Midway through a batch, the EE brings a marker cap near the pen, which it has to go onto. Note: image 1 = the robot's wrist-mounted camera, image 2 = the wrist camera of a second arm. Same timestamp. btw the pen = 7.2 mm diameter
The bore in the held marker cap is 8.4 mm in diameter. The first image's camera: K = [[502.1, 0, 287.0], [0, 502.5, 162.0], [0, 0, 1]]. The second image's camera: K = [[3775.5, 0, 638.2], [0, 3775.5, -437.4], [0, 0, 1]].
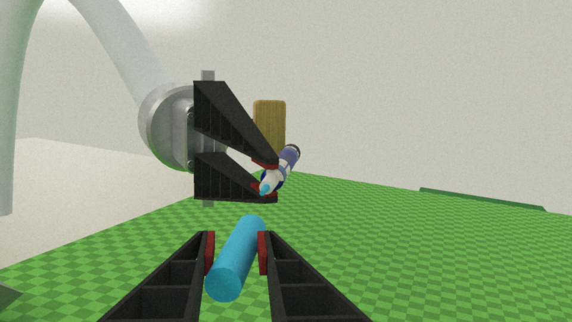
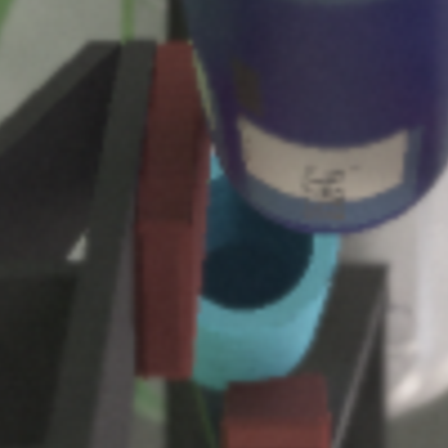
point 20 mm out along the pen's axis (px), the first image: [252, 206]
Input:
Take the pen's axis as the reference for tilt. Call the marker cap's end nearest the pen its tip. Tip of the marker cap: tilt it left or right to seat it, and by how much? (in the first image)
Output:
Right by 1.5°
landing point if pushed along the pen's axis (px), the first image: [265, 205]
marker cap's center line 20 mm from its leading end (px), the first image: [241, 248]
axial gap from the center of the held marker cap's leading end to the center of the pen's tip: 31 mm
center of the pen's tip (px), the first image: [261, 193]
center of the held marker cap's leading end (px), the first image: [251, 227]
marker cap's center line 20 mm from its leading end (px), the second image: [241, 274]
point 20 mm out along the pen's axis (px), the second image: [334, 246]
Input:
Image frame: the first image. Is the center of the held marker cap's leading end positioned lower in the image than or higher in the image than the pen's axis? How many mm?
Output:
5 mm lower
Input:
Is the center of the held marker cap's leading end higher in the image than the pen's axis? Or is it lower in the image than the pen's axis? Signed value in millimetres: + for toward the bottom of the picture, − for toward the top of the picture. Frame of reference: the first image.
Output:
5
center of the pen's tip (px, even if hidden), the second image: [334, 194]
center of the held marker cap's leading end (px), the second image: [244, 240]
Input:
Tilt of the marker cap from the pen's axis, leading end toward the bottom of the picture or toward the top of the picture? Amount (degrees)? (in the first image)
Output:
2.0 degrees up
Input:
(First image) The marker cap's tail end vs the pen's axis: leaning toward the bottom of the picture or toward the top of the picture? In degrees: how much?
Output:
2.0 degrees down
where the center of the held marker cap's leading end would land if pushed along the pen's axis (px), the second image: [231, 160]
